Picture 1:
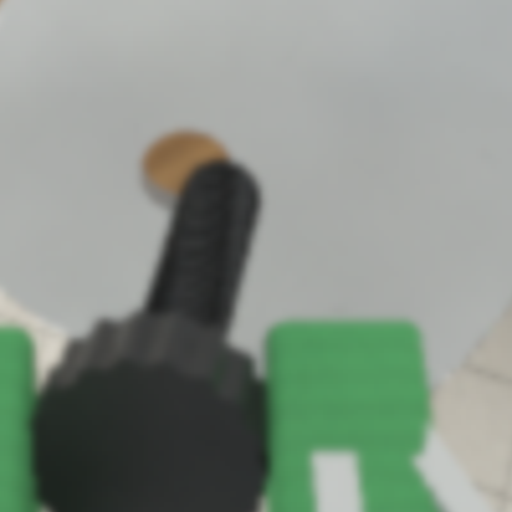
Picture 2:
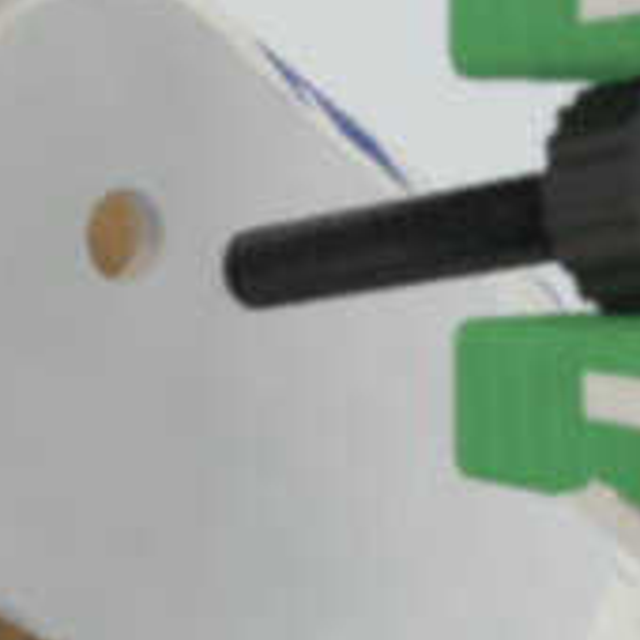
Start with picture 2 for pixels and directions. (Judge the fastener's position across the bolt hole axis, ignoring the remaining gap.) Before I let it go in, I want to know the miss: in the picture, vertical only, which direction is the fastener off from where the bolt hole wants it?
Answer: Down

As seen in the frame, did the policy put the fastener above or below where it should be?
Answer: Below

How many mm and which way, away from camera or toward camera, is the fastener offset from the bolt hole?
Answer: 3.4 mm away from the camera.

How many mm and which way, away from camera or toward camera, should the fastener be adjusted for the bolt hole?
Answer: 3.4 mm toward the camera.

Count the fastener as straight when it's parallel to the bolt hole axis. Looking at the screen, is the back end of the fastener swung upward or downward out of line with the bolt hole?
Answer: upward

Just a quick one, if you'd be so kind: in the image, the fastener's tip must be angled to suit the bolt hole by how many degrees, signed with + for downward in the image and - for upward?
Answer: -8°

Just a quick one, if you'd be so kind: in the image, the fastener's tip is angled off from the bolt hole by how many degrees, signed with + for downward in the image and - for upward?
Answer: +8°

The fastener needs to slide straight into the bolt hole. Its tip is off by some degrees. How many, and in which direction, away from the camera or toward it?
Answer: 2 degrees, toward the camera.

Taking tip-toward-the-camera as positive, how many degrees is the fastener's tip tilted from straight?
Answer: 2 degrees
